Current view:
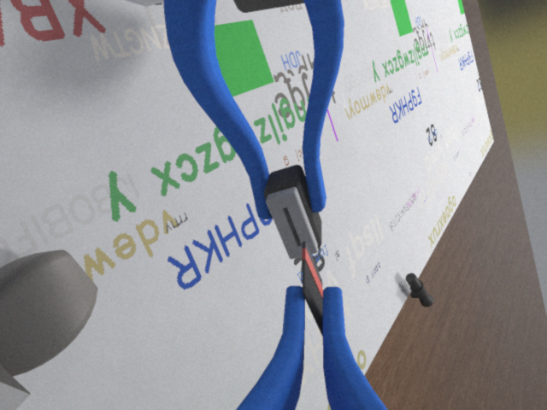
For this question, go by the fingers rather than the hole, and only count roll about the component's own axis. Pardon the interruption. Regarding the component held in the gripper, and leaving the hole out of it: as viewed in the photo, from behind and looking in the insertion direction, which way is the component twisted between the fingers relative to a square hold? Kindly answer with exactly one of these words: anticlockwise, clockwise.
anticlockwise
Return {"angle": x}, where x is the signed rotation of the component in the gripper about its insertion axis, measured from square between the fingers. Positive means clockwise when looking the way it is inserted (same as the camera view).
{"angle": -20}
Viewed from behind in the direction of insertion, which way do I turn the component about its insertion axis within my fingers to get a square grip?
Clockwise
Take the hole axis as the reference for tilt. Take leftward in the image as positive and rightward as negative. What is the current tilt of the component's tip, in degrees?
2°
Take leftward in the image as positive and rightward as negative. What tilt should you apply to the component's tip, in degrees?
-2°
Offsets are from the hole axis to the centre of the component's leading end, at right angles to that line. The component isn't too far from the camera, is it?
Yes, it is.
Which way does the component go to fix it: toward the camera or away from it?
Toward the camera, 1.5 mm.
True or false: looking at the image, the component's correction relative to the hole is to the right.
False
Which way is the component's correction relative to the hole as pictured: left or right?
Left
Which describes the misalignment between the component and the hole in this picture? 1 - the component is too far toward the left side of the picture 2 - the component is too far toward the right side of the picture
2
